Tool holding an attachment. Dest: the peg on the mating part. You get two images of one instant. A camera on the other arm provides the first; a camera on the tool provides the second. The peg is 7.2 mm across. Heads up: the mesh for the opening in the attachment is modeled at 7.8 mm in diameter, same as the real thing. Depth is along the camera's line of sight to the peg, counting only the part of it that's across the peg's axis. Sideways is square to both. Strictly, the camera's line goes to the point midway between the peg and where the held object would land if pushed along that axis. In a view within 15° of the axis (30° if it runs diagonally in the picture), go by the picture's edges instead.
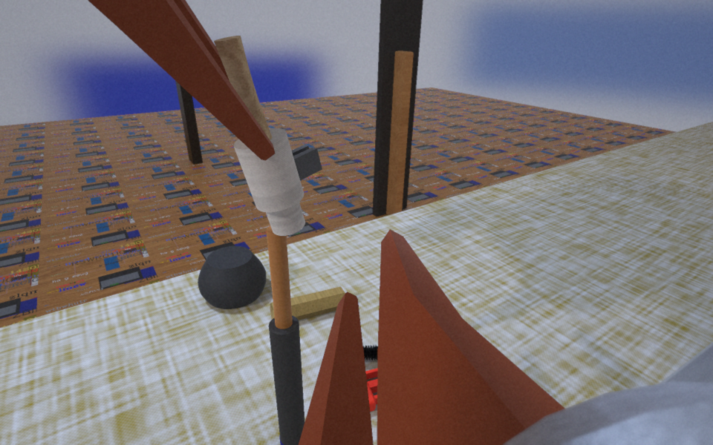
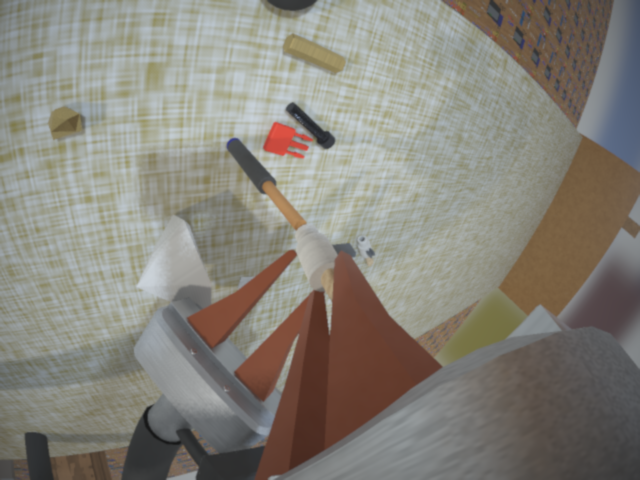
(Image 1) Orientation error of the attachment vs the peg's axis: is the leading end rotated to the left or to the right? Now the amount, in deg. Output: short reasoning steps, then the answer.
Leading end at (289, 226)
50 mm back along its center line: (243, 89)
If it were straight, that would be at (279, 83)
The difference has a component of 36.3 px to the left
At about 3.35 px/mm, that's 36.3 / 3.35 = 10.8 mm
Its rear end leans asin(10.8 / 50) = 12° that way, so its leading end points to the right
Answer: right, 12°
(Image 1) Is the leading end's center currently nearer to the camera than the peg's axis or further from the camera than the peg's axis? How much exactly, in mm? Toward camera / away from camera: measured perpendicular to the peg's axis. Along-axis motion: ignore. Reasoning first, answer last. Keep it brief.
Image 1: leading end at (289, 226), peg at (276, 229)
Image 2: leading end at (306, 233), peg at (300, 225)
Let g be the gap along the axis, d the offset away from image 1's camera, and s the offset to the right in image 1
s ≈ 4.7 mm
In image 1 it looks 0.5 mm out along the axis: 0.89 g + 0.45 d - 0.01 s = 0.5
In image 2 it looks -0.3 mm across the axis (right is positive): 0.91 d + 0.42 s = -0.3
Solving: g = 1.9 mm, d = -2.5 mm
Answer: nearer, 2.5 mm
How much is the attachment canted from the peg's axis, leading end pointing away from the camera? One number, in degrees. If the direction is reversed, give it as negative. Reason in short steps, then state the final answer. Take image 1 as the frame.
If it were straight, the attachment would be seen about 63° from end-on
It's seen about 60° from end-on
Its rear end leans 63 - 60 = 3° nearer to the camera, so its leading end points further from the camera
Answer: 3
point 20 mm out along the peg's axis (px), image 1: (272, 178)
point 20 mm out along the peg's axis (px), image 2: (320, 249)
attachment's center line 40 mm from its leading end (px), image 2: (332, 286)
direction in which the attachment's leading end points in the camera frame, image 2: [-0.31, -0.58, 0.75]
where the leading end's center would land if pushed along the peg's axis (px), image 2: (304, 231)
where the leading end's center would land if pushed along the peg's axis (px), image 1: (289, 231)
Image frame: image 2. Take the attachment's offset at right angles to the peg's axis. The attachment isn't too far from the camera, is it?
Yes, it is.
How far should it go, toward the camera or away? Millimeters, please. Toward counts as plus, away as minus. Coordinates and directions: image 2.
+5.4 mm
